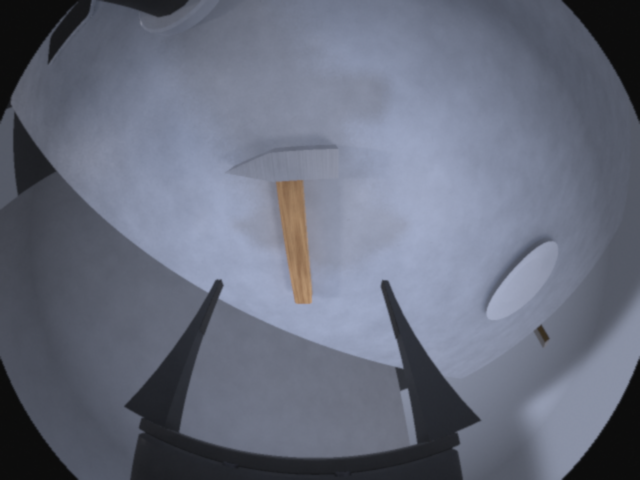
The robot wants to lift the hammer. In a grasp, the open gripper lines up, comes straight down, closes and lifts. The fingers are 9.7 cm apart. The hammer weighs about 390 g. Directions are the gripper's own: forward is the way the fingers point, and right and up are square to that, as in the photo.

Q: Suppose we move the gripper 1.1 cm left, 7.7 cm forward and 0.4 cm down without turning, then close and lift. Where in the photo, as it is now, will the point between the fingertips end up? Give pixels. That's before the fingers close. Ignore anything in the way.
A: (293, 224)

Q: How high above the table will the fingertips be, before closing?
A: 2.6 cm

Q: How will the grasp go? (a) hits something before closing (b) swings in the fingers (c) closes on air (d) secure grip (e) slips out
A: c
